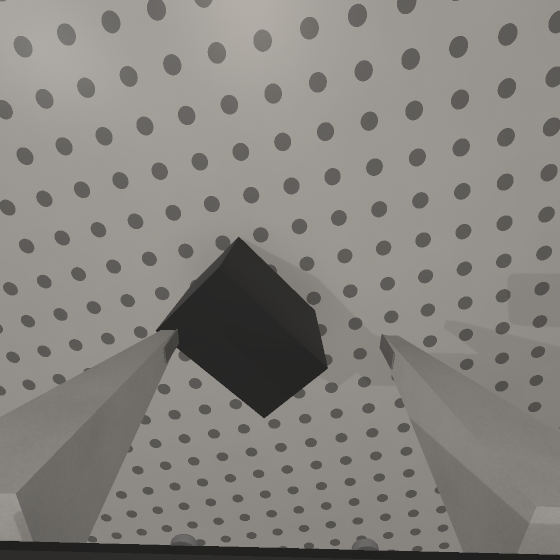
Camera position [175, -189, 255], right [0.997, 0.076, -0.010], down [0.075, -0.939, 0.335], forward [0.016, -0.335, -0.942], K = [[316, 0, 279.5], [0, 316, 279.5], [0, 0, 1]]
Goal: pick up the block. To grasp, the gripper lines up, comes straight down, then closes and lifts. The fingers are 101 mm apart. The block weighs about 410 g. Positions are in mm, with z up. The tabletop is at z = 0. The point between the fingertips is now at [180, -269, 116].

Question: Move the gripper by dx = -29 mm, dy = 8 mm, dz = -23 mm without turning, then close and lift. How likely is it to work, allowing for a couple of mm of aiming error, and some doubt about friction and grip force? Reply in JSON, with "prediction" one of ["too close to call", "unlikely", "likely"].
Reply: {"prediction": "unlikely"}
